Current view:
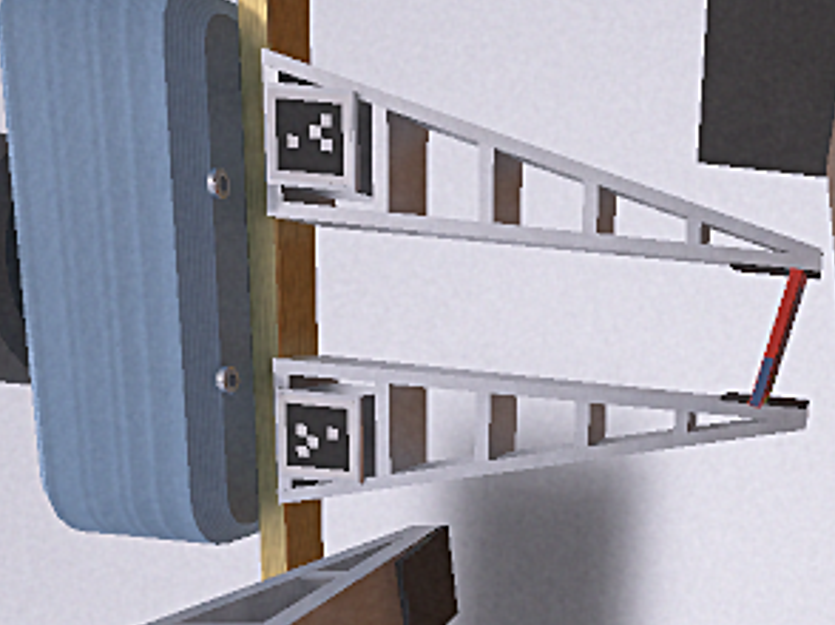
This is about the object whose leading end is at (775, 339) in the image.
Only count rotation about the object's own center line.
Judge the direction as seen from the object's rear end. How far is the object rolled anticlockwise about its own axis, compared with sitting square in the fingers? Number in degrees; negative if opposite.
13
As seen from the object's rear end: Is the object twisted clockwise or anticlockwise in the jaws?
Anticlockwise
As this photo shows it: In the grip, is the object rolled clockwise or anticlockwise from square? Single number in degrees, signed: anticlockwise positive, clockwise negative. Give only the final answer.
-13
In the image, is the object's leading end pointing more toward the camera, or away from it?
Toward
